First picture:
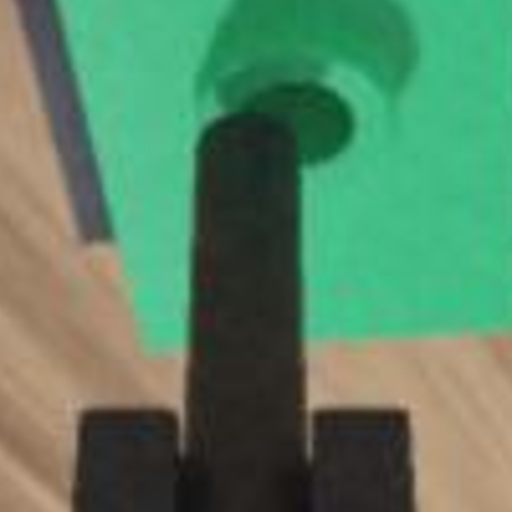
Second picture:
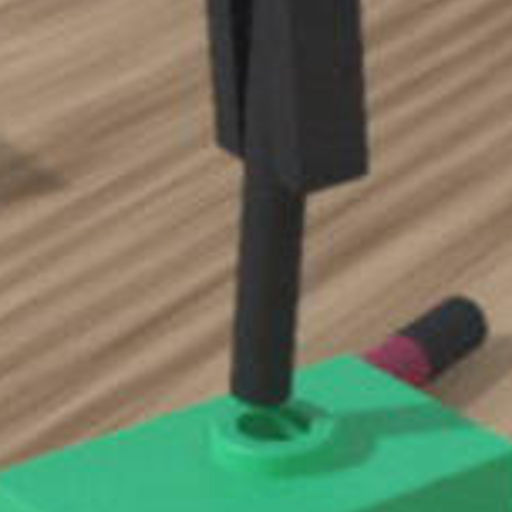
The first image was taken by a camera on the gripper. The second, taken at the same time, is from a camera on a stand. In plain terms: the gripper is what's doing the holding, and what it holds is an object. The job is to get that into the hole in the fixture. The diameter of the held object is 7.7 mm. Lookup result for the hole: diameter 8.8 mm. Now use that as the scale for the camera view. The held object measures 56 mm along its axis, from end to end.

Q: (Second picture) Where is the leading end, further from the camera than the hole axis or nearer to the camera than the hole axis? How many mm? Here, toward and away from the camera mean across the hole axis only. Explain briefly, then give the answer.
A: The second picture: leading end at (260, 396), hole at (274, 423)
The first picture: leading end at (247, 146), hole at (295, 126)
Let g be the gap along the axis, d the offset away from the second picture's camera, and s the offset to the right in the second picture
s ≈ -1.7 mm
In the second picture it looks 3.4 mm out along the axis: 0.89 g + 0.45 d = 3.4
In the first picture it looks -3.5 mm across the axis (right is positive): -0.84 d + 0.54 s = -3.5
Solving: g = 2.3 mm, d = 3.1 mm
Final answer: 3.1 mm further
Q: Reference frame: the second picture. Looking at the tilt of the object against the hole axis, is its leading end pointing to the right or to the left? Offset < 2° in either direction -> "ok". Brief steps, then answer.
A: Leading end at (260, 396)
20 mm back along its center line: (271, 239)
If it were straight, that would be at (258, 242)
The difference has a component of 13.0 px to the right
At about 8.56 px/mm, that's 13.0 / 8.56 = 1.5 mm
Its back end leans asin(1.5 / 20) = 4° that way, so its leading end points to the left
Final answer: left
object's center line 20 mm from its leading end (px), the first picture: (245, 352)
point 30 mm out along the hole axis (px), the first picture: (303, 474)
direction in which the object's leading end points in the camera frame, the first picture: [0.00, -0.66, 0.75]
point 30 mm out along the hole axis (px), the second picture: (271, 189)
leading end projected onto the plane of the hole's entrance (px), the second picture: (260, 412)
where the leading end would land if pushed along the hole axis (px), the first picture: (247, 125)
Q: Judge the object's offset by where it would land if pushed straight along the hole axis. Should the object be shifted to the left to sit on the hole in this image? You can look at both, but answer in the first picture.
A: No
